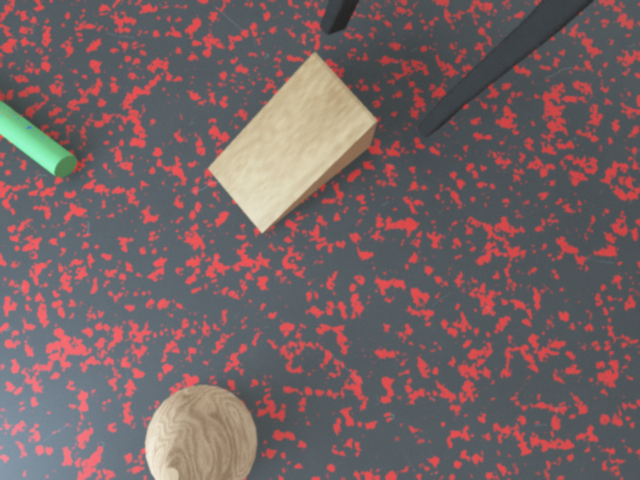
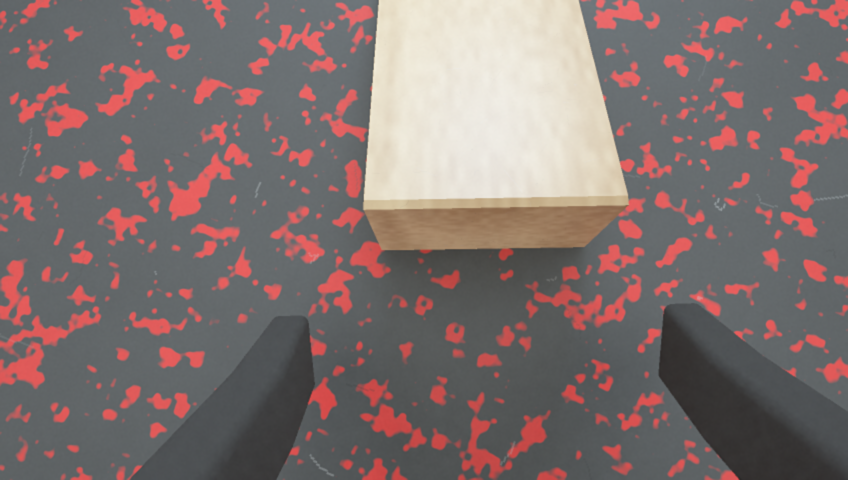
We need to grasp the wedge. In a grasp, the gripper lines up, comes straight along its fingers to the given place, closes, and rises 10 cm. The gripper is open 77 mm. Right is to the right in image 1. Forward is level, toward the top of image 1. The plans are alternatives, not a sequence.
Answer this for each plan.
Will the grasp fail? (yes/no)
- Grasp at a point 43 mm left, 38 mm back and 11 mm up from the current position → no
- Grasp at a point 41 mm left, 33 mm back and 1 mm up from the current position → no
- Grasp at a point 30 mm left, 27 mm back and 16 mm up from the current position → no
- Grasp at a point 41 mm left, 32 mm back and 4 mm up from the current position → no
